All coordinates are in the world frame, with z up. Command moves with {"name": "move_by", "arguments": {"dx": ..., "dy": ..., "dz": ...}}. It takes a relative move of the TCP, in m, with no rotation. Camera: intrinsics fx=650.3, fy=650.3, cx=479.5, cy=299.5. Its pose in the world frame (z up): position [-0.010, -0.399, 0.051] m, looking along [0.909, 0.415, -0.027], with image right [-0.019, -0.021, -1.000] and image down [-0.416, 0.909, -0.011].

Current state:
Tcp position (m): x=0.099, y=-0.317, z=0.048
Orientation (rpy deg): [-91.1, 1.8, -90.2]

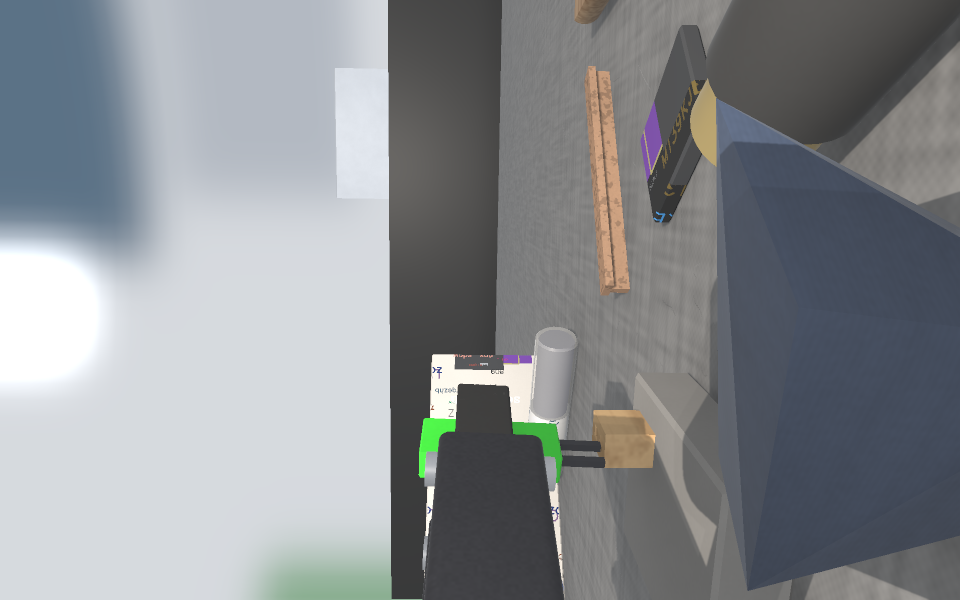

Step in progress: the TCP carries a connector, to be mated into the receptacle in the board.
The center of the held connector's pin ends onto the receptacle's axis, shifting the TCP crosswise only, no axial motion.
{"name": "move_by", "arguments": {"dx": 0.005, "dy": 0.000, "dz": 0.000}}
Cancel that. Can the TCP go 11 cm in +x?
{"name": "move_by", "arguments": {"dx": 0.110, "dy": 0.000, "dz": 0.000}}
